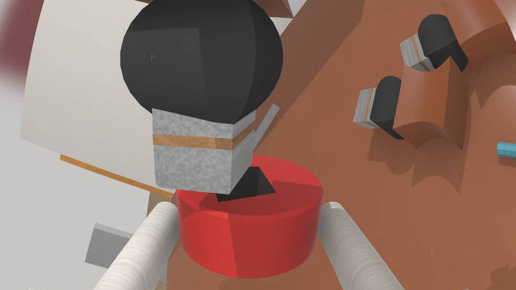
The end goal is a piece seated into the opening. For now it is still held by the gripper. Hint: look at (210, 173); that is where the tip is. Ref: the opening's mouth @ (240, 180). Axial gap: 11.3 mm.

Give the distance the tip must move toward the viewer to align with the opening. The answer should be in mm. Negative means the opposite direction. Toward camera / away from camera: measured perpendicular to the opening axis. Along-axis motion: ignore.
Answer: -19.7

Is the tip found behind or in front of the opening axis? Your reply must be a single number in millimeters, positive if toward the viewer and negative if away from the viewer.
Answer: 19.7

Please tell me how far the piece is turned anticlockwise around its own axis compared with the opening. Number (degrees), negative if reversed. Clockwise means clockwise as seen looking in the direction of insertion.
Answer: -27

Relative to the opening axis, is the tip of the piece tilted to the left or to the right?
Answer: left

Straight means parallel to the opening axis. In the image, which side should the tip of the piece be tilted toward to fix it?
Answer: Right

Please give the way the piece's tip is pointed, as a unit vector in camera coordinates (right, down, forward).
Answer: [-0.06, 0.92, 0.39]

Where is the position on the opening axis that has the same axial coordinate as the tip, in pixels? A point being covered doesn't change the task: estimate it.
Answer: (240, 153)

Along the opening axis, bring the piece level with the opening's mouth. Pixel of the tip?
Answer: (211, 204)
